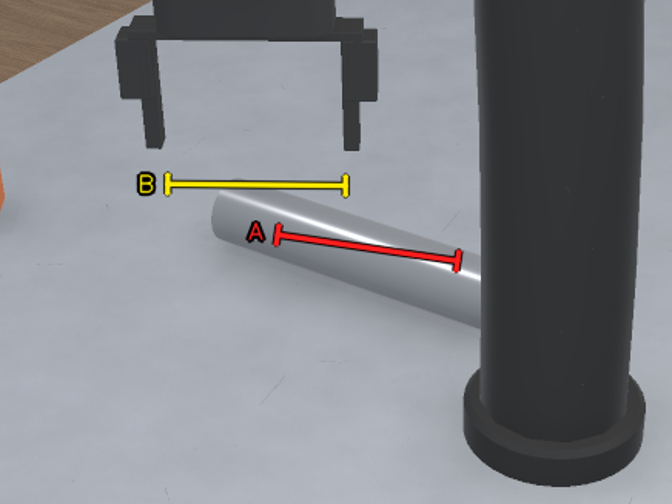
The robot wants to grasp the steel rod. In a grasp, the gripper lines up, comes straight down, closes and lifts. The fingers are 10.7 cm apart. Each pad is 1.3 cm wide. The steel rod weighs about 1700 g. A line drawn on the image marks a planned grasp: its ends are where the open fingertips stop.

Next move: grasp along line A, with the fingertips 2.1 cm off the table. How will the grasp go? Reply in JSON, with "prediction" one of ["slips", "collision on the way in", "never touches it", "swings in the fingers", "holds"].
{"prediction": "collision on the way in"}
